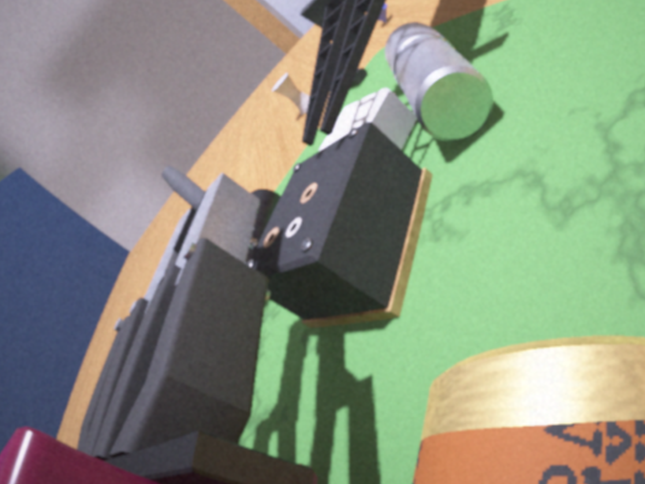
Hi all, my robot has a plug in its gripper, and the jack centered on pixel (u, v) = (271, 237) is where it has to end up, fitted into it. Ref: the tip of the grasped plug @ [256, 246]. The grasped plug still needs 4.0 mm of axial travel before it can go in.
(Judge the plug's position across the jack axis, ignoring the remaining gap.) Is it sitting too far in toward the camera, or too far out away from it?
Too far in toward the camera
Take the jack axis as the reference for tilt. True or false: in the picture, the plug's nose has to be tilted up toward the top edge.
True
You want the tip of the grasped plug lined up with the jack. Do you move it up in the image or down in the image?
Up
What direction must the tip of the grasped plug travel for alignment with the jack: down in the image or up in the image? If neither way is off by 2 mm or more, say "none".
Up
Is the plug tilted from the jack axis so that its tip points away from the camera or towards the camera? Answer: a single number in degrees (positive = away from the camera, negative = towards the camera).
-17
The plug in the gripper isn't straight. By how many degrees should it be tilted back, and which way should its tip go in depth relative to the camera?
17°, tip away from the camera
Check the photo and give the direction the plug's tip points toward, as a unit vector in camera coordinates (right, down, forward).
[0.77, 0.63, 0.11]
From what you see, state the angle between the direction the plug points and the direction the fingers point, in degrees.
106°
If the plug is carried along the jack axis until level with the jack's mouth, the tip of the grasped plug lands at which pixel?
[265, 252]
